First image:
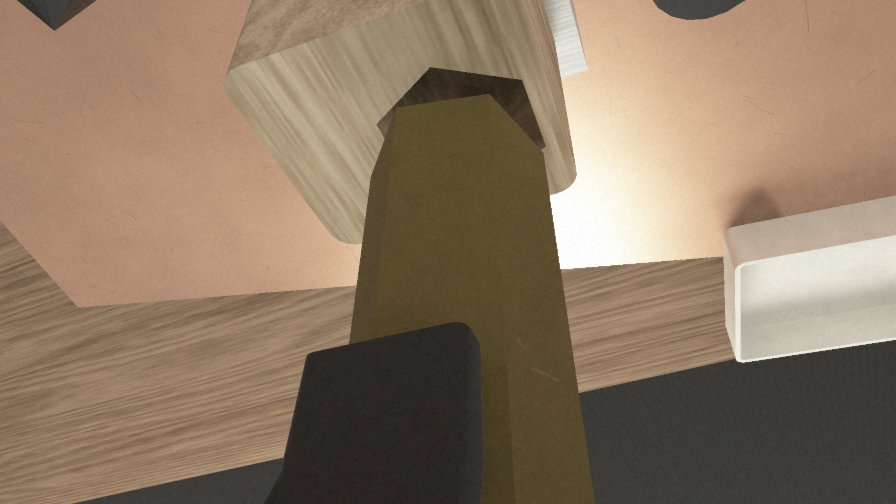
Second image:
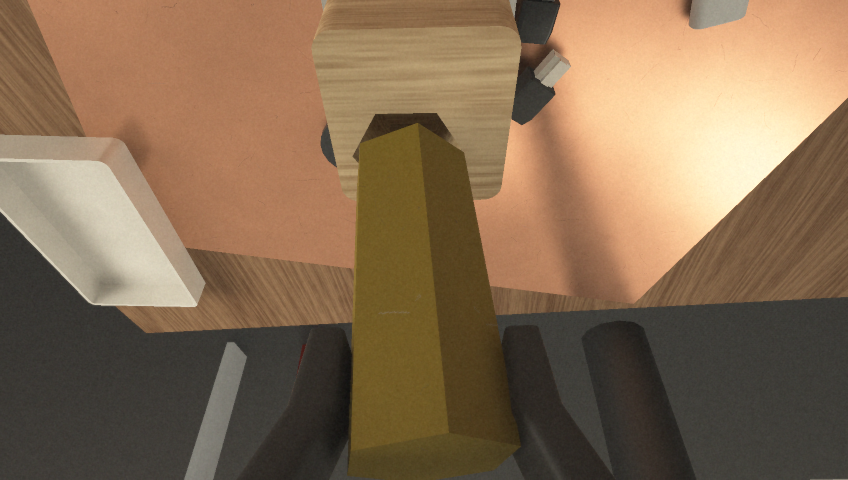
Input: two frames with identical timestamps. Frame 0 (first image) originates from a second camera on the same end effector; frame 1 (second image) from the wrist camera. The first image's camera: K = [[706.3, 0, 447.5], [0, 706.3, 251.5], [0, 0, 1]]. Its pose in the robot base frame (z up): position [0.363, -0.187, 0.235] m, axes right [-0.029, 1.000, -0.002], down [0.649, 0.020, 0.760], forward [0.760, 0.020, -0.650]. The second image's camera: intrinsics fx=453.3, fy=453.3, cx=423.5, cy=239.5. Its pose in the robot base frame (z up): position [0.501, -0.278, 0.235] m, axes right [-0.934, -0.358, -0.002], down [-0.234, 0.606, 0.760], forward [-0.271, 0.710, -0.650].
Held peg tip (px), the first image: (455, 164)
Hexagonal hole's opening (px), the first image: (462, 135)
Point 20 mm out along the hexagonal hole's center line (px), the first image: (463, 197)
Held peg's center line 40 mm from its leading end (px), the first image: (456, 301)
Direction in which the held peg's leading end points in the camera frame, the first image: [0.01, -0.71, 0.70]
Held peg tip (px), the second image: (408, 170)
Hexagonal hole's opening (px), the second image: (408, 155)
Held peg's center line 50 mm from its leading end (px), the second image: (418, 298)
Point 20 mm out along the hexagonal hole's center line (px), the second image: (407, 195)
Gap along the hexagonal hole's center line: 9.8 mm
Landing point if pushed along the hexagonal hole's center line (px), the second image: (409, 152)
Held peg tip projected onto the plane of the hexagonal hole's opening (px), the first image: (455, 135)
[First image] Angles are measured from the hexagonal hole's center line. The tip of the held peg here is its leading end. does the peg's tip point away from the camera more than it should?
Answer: yes
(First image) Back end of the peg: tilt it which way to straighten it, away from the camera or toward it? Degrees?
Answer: Away from the camera, 4°
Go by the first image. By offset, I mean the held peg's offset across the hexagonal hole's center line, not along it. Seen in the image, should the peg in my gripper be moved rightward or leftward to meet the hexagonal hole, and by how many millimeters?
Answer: Rightward, 1.5 mm
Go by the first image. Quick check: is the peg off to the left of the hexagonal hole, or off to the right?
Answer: It's off to the left.
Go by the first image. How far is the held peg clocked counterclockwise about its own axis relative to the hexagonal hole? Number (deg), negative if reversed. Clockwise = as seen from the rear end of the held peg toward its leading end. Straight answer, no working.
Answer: +19
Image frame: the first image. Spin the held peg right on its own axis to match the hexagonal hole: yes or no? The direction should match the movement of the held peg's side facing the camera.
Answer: Yes
